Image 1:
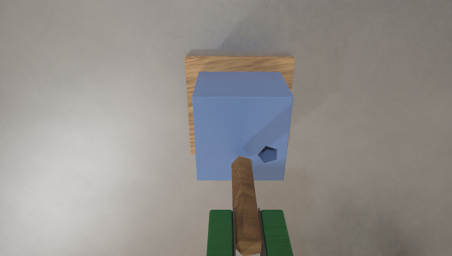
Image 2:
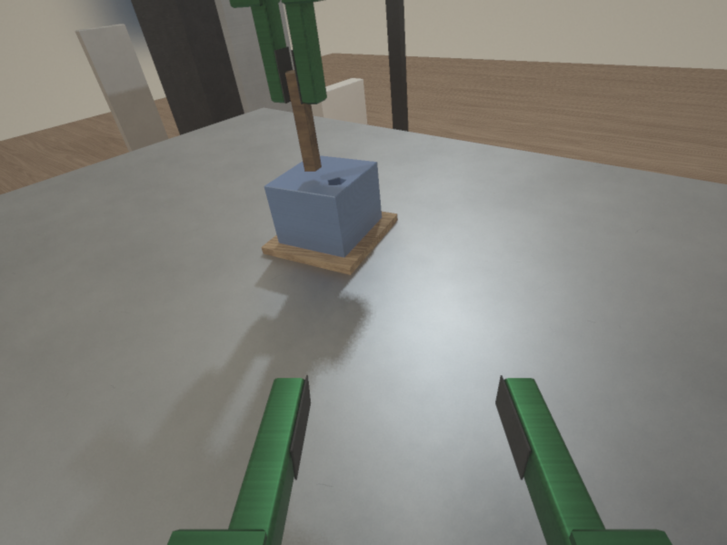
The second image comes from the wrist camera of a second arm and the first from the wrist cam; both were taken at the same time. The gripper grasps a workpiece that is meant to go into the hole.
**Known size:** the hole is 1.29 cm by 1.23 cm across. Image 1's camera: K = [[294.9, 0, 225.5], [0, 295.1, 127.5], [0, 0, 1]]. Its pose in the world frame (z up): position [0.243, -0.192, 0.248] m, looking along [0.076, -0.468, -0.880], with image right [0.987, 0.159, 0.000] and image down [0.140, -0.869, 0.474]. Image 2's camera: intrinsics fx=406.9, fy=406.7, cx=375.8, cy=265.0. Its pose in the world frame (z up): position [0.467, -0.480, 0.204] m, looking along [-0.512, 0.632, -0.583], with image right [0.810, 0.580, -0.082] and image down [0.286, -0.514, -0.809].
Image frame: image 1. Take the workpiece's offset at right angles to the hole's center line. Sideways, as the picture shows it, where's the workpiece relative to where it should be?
Too far left

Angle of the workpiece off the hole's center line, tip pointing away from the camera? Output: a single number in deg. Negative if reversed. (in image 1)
0
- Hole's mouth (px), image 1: (268, 154)
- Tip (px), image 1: (242, 164)
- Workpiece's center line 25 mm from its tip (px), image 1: (244, 191)
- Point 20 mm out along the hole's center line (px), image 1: (272, 174)
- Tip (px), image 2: (312, 168)
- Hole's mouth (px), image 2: (336, 181)
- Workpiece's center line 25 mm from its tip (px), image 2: (305, 132)
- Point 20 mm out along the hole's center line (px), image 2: (332, 153)
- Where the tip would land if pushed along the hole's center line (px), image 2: (314, 179)
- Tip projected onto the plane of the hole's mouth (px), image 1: (241, 156)

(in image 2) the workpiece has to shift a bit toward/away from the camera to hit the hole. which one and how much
toward, 9 mm

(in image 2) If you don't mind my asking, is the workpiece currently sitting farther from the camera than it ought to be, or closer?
farther
